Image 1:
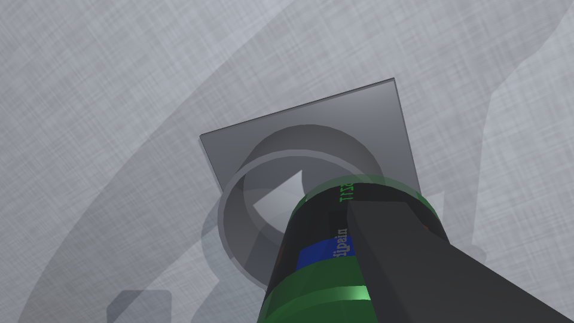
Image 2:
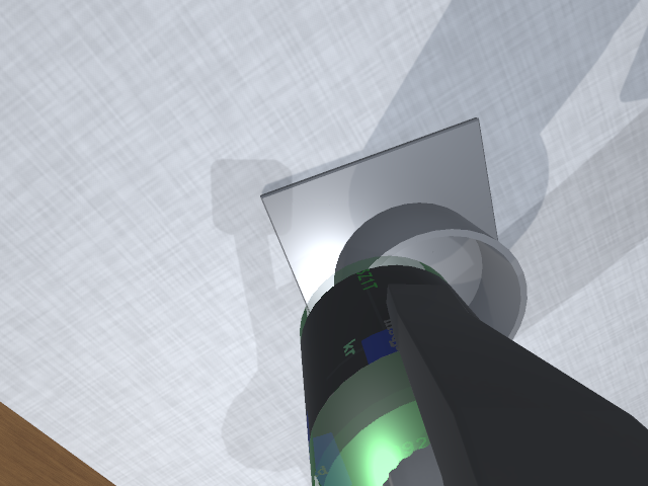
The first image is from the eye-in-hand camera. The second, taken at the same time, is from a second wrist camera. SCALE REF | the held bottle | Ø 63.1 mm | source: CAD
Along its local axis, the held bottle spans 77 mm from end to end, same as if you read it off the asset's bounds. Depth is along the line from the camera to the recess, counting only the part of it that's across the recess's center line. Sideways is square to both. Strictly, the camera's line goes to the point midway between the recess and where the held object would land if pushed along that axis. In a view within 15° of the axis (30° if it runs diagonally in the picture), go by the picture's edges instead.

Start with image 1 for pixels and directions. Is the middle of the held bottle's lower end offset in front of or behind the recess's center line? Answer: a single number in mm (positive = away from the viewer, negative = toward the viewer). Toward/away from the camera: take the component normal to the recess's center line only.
-1.4

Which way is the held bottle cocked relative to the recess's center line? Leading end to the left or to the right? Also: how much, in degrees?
0°
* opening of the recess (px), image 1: (301, 232)
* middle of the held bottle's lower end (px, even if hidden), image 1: (362, 241)
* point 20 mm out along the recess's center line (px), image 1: (295, 261)
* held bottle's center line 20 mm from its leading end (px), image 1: (363, 273)
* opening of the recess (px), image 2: (437, 316)
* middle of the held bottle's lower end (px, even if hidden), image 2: (378, 326)
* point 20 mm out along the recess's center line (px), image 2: (459, 347)
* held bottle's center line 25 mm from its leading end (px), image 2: (397, 369)
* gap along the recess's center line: 3.5 mm
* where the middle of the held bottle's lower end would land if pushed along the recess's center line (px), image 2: (376, 321)
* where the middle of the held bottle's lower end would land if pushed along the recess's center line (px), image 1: (361, 237)
